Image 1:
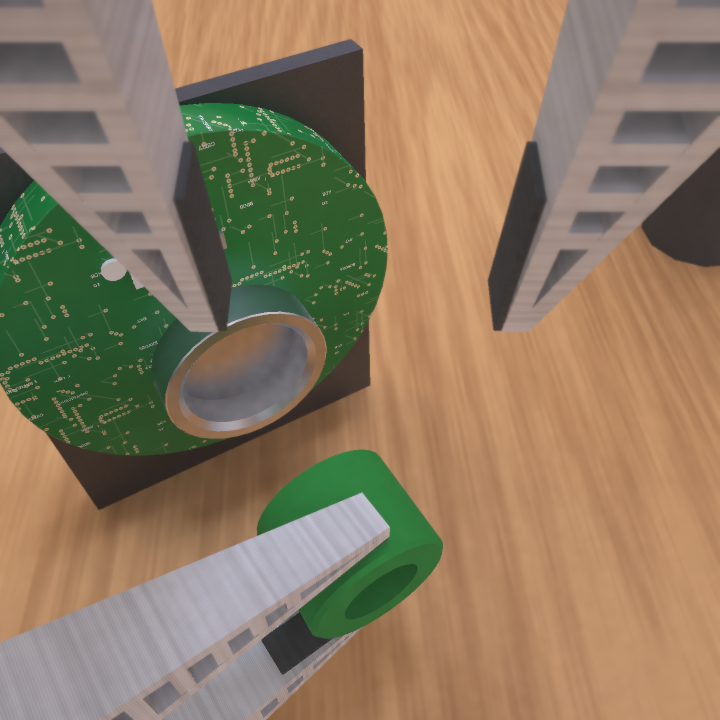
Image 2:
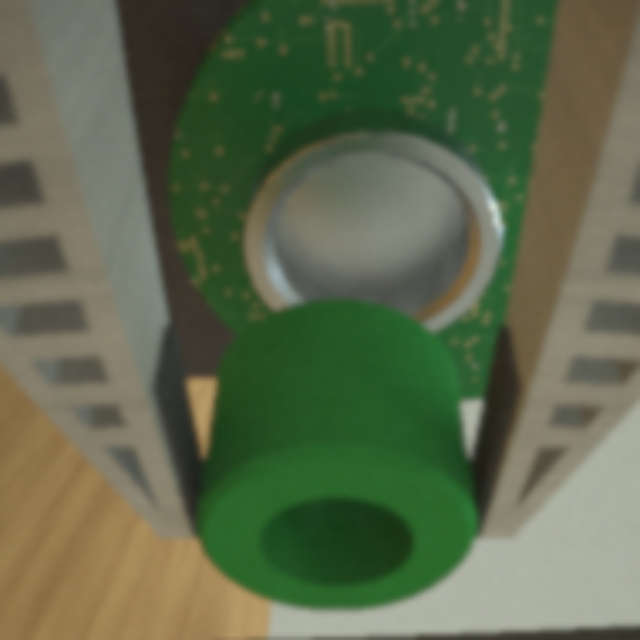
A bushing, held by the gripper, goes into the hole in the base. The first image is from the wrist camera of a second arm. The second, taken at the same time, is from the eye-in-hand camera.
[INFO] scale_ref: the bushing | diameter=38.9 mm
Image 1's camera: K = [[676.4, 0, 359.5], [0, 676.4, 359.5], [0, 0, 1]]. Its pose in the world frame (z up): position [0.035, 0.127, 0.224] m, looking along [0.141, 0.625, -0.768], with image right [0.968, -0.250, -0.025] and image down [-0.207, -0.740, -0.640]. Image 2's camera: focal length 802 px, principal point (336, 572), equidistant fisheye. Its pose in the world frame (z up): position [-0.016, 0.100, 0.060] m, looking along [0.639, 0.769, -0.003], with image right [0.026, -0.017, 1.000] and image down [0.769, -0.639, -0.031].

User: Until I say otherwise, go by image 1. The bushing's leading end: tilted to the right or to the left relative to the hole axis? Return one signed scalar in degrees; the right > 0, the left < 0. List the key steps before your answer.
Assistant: Leading end at (322, 499)
20 mm back along its center line: (361, 560)
If it were straight, that would be at (358, 561)
The difference has a component of 3.3 px to the right
At about 4.0 px/mm, that's 3.3 / 4.0 = 0.8 mm
Its tail end leans asin(0.8 / 20) = 2° that way, so its leading end points to the left
So: -2
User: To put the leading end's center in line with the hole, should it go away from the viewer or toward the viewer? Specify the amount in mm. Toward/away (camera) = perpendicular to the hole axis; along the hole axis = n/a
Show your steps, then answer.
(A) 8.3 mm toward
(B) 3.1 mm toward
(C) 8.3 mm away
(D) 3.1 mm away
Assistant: Image 1: leading end at (322, 499), hole at (250, 380)
Image 2: leading end at (336, 393), hole at (373, 249)
Let g be the gap along the axis, d the offset away from image 1's camera, and s the offset to the right in image 1
s ≈ 0.4 mm
In image 1 it looks 37.5 mm out along the axis: 0.79 g + 0.62 d = 37.5
In image 2 it looks -8.3 mm across the axis (right is positive): -1.0 d + 0.08 s = -8.3
Solving: g = 40.9 mm, d = 8.3 mm
So: A
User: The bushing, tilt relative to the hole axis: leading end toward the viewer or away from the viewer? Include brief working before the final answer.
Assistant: If it were straight, the bushing would be seen about 63° from end-on
It's seen about 65° from end-on
Its tail end leans 65 - 63 = 2° away from the viewer, so its leading end points toward the viewer
So: toward
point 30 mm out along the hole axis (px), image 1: (294, 455)
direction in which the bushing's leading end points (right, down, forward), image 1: [-0.53, -0.66, 0.54]
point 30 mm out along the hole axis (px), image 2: (383, 340)
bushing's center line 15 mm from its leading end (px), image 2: (336, 464)
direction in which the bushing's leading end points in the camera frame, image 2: [0.00, -0.84, 0.54]
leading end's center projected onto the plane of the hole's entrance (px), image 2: (332, 258)
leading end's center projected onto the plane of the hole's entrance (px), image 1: (260, 394)
